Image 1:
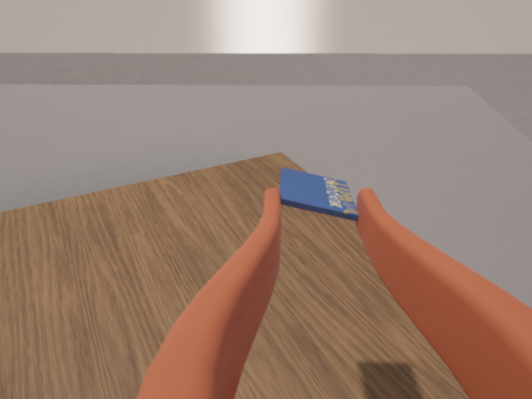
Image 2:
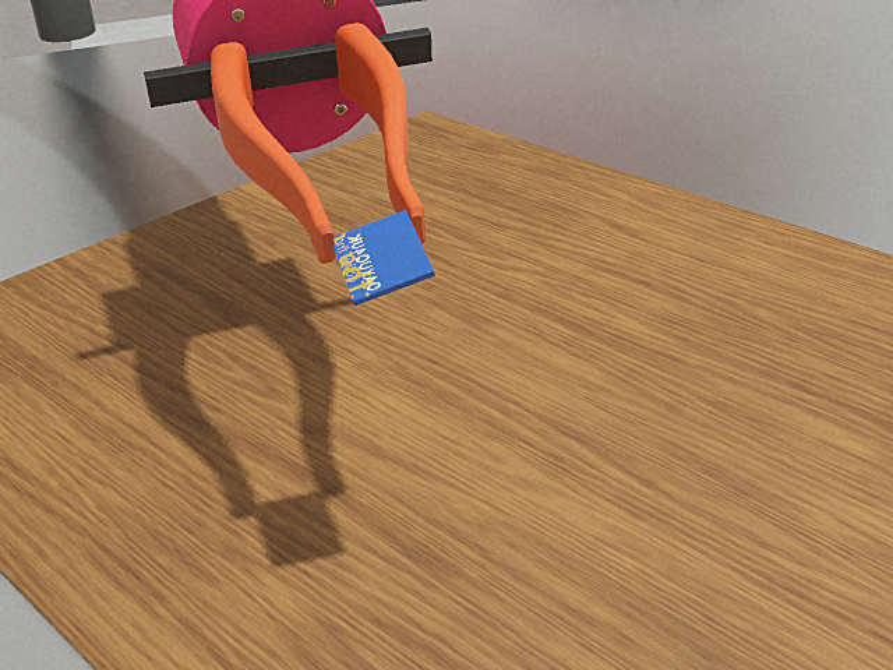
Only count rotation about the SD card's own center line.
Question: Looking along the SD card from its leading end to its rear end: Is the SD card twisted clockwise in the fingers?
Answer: no

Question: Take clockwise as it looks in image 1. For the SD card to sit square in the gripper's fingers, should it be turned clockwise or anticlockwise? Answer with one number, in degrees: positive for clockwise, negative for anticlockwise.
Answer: -13

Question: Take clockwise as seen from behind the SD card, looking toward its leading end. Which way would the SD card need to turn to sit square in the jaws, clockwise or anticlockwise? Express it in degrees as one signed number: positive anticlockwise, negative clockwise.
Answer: 13

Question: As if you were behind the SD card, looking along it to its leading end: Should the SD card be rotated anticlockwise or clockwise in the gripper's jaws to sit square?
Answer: anticlockwise
